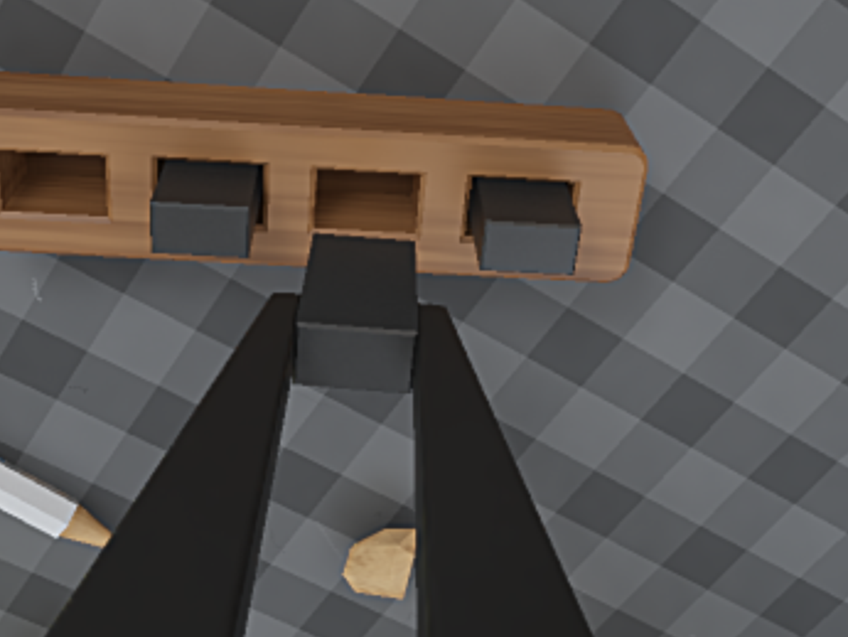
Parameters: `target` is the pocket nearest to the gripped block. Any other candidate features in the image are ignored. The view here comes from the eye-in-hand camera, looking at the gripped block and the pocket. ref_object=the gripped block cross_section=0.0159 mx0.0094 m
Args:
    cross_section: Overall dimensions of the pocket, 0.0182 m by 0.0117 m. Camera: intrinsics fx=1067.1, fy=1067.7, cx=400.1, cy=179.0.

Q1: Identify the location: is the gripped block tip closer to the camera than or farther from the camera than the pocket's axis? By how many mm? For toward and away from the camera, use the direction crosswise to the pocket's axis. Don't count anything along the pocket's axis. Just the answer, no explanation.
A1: 0.1 mm closer

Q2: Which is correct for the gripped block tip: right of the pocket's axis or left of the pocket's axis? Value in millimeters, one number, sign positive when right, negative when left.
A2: -0.7

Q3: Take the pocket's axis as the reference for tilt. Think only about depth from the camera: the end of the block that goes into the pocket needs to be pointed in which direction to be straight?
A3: Toward the camera

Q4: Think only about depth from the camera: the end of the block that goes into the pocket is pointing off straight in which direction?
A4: Away from the camera
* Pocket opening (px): (366, 203)
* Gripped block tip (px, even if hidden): (362, 262)
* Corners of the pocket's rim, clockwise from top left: (315, 170), (421, 176), (415, 236), (312, 230)
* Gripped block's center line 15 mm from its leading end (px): (358, 307)
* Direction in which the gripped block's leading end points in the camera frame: [0.00, -0.35, 0.94]
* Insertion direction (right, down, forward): [-0.03, -0.43, 0.90]
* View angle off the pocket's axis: 27°
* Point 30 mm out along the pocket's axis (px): (366, 293)
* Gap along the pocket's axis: 20.9 mm
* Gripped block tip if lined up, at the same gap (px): (366, 263)
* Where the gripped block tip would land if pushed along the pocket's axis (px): (362, 202)
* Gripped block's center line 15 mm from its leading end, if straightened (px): (362, 314)
